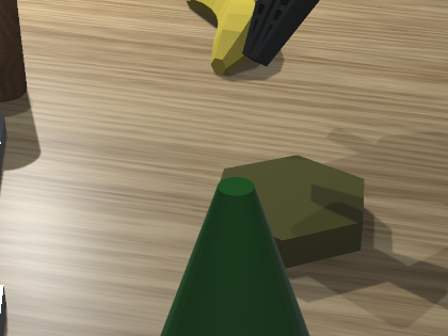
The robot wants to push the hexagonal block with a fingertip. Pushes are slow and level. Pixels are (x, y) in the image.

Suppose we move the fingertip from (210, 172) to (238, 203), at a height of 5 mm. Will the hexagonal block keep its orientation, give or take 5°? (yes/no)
no
